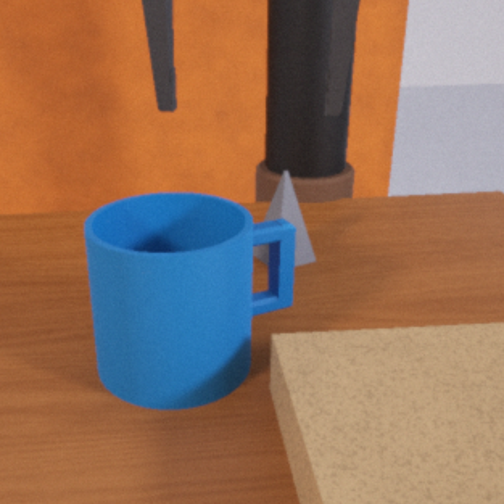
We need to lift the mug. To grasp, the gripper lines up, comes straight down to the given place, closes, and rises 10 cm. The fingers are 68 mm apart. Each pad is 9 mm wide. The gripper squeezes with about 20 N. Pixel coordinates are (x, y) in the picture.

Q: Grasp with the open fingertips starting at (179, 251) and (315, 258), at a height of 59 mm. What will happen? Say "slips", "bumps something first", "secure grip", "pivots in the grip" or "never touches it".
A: secure grip
